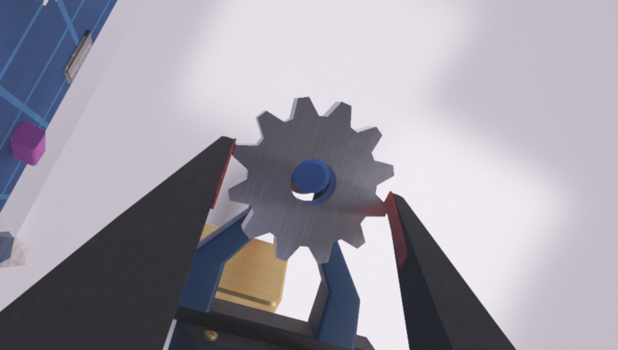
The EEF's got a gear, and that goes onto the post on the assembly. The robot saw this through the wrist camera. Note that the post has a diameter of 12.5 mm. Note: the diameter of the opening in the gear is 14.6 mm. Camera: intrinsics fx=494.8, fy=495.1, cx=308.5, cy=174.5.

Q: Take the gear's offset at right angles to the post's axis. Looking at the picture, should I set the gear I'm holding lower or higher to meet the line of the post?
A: higher

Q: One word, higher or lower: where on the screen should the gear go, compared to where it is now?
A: higher

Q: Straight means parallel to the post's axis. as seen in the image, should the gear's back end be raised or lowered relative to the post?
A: it should be raised.

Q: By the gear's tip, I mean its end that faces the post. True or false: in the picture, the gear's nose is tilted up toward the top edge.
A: True

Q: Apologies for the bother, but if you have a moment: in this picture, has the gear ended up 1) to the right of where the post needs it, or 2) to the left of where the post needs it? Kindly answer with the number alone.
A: 2

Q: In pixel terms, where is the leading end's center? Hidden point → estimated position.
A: x=308, y=178

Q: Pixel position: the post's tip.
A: x=313, y=175

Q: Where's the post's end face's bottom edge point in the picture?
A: x=313, y=188

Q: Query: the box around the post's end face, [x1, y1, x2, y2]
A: [300, 162, 325, 187]

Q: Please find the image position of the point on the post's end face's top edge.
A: x=313, y=162

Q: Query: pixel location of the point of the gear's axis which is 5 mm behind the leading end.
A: x=311, y=180

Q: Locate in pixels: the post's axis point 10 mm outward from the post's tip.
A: x=317, y=177

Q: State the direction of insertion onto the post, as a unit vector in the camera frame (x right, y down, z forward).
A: [-0.14, -0.07, 0.99]

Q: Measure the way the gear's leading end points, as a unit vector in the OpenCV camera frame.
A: [-0.19, -0.13, 0.97]

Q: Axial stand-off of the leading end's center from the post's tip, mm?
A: Hard to tell when looking along the axis: about 0 to 8 mm. A look from the side would help.

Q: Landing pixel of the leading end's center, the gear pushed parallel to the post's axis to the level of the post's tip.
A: x=307, y=177
